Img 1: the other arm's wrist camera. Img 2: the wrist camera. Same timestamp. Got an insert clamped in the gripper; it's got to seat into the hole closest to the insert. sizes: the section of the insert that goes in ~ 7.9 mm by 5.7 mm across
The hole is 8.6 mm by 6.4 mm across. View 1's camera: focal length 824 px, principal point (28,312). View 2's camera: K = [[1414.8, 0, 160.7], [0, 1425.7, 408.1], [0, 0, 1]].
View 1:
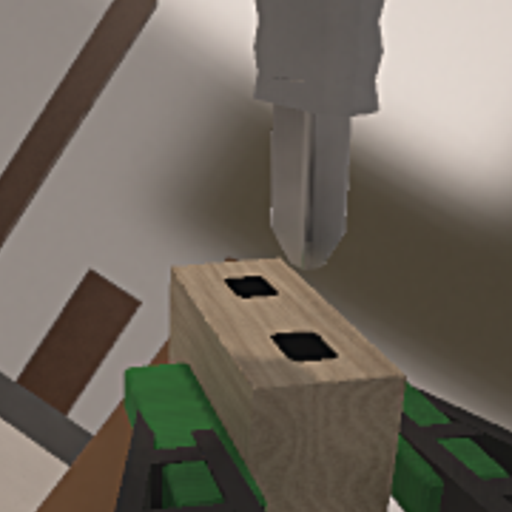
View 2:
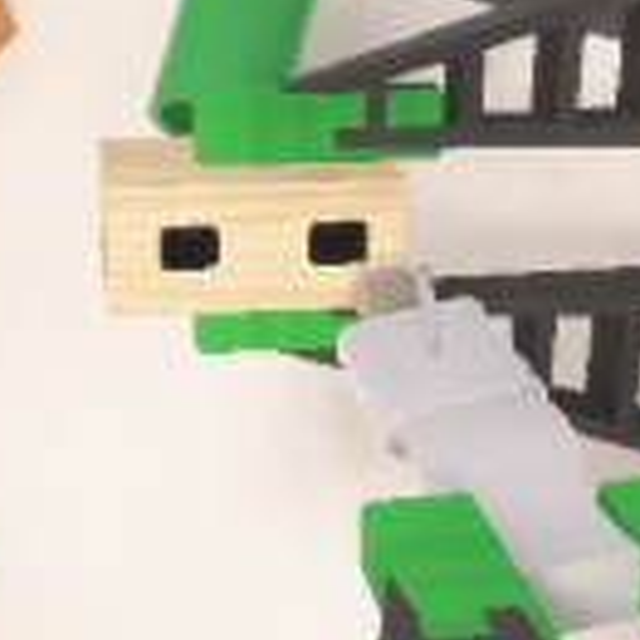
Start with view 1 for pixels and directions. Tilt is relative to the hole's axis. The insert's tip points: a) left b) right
b
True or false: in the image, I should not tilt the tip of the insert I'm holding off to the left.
False
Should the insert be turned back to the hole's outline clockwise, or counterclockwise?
clockwise
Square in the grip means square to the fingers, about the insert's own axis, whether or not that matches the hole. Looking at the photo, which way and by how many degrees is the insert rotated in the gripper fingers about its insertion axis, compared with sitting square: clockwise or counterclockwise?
counterclockwise, 10°
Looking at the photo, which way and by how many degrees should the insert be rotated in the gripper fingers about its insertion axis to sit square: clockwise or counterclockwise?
clockwise, 10°
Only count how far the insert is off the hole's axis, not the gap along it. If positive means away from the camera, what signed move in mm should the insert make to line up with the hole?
+3 mm
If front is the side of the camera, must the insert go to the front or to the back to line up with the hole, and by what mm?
To the back, 3 mm.
